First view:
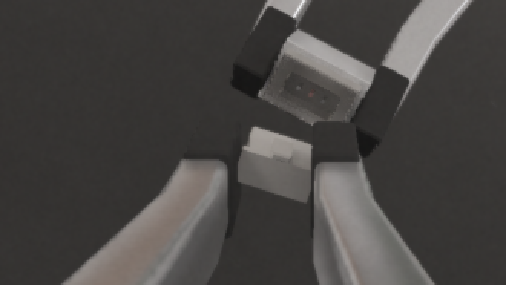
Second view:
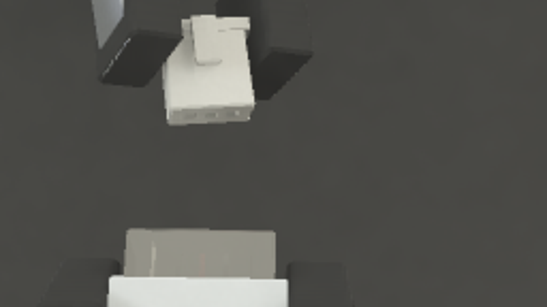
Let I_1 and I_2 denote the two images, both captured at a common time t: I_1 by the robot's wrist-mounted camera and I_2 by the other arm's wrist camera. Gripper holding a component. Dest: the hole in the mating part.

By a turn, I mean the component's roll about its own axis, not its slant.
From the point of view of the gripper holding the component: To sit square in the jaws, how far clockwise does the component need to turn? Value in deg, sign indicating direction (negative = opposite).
-18
